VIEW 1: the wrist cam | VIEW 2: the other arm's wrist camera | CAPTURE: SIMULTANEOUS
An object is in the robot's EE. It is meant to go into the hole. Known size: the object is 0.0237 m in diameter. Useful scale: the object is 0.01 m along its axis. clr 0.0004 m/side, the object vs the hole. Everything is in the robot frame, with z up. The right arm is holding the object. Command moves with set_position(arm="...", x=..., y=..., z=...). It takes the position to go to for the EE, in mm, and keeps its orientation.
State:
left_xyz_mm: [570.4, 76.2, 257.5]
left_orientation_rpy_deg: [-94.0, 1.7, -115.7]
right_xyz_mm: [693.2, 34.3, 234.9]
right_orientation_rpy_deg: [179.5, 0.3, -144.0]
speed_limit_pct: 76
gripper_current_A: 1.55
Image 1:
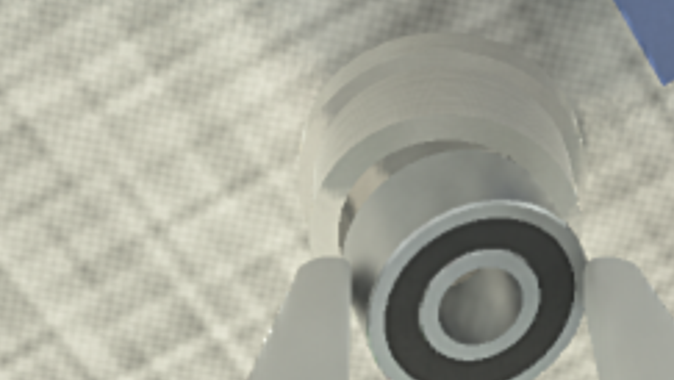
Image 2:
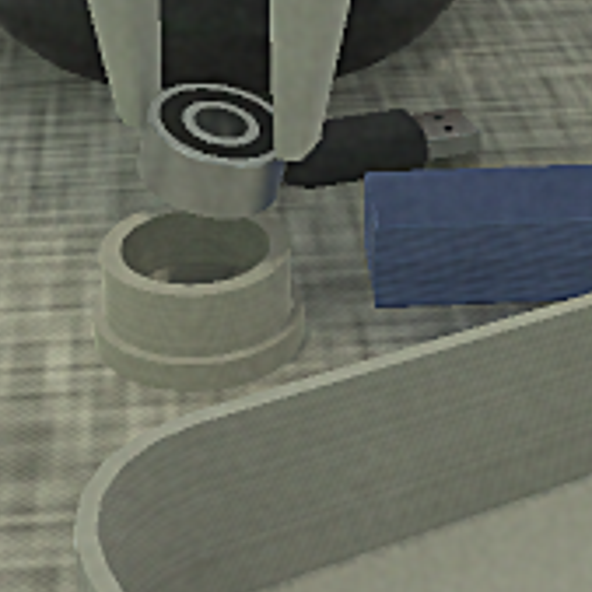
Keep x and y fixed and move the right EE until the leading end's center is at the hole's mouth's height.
set_position(arm="right", x=693.2, y=34.3, z=224.3)
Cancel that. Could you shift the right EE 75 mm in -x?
set_position(arm="right", x=618.2, y=34.3, z=234.9)
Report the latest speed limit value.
76%
